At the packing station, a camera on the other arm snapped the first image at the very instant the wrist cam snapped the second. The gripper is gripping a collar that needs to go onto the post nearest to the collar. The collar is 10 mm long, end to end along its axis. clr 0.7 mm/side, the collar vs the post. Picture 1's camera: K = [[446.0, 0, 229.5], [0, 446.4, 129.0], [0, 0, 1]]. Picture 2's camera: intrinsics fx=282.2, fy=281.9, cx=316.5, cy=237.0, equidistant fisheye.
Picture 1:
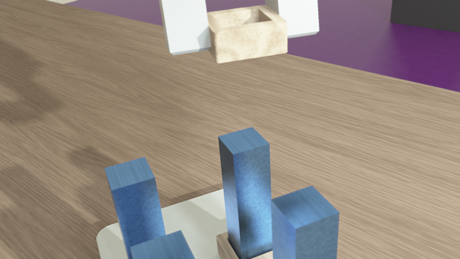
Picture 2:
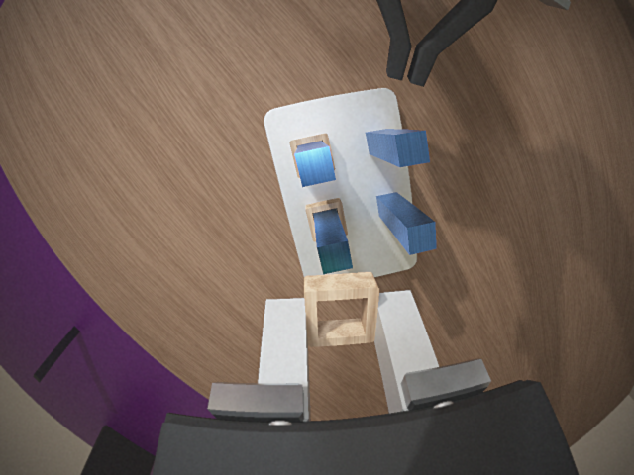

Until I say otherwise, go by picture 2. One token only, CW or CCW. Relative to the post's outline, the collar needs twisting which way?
CCW

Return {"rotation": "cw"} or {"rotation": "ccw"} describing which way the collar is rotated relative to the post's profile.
{"rotation": "cw"}

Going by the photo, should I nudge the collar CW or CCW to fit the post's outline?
Nudge it 10° CCW.

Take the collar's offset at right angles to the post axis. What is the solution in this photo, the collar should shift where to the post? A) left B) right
B
